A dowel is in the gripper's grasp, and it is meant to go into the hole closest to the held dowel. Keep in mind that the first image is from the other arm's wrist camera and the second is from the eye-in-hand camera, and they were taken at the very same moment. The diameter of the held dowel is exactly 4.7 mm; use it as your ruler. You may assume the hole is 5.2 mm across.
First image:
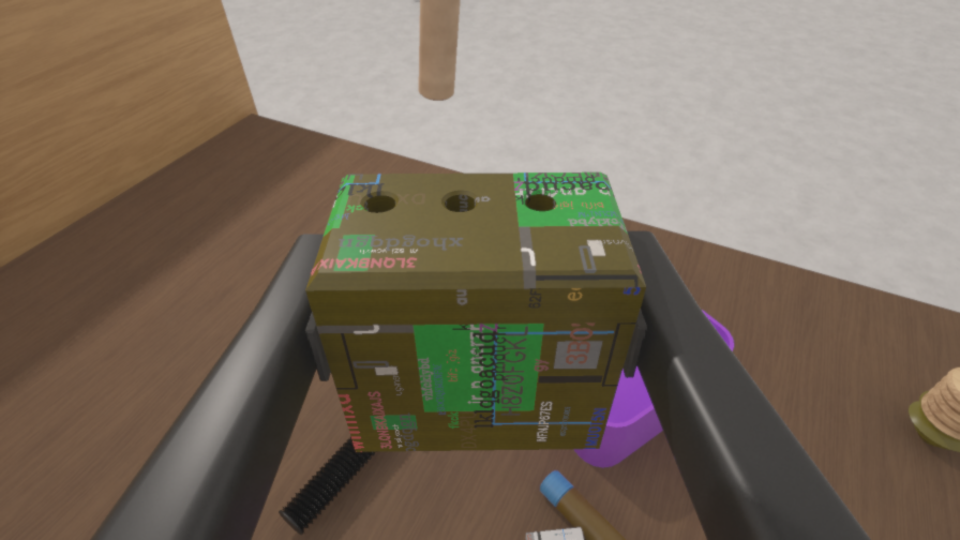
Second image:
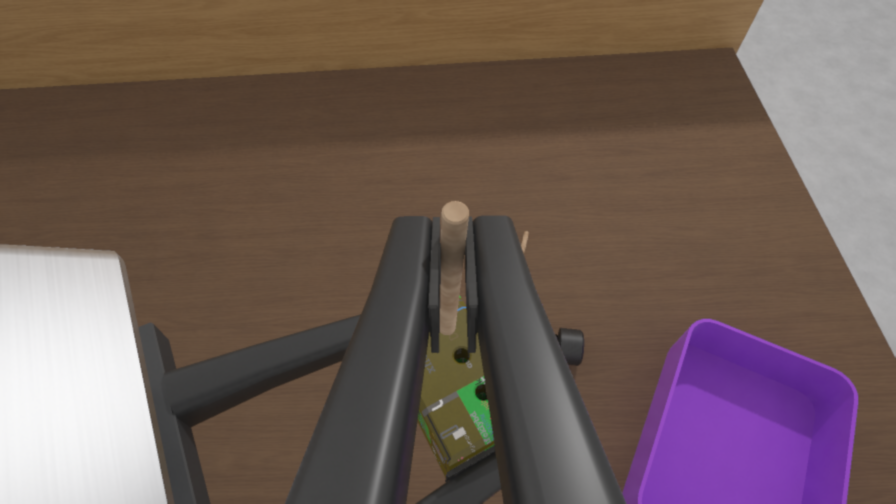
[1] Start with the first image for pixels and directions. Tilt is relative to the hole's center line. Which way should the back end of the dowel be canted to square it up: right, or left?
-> It should be canted left.

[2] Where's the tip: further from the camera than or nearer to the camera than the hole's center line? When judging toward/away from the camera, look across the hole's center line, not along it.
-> nearer

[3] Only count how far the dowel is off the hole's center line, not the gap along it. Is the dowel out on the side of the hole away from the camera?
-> No

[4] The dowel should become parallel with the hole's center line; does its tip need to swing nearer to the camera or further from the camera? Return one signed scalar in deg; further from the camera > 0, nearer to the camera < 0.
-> -1
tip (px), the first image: [436, 94]
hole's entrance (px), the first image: [460, 200]
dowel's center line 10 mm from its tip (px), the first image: [439, 14]
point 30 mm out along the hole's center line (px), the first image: [453, 2]
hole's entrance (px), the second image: [461, 355]
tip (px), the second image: [446, 327]
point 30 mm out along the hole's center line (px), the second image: [463, 313]
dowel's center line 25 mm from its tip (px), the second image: [449, 292]
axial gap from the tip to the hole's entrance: 19.7 mm
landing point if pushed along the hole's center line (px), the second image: [447, 353]
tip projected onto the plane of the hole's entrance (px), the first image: [443, 214]
